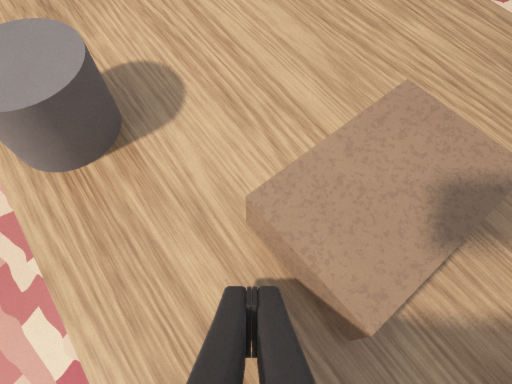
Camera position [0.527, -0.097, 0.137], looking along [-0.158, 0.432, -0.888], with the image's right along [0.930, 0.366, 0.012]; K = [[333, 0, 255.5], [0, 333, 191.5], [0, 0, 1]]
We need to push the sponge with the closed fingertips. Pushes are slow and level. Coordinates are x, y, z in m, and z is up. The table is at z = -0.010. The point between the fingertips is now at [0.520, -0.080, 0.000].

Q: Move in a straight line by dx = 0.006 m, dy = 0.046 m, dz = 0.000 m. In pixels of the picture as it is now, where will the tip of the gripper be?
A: [301, 215]

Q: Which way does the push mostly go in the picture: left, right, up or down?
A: up

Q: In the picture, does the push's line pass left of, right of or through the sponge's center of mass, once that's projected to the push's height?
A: Left of it

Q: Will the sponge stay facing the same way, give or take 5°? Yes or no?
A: No
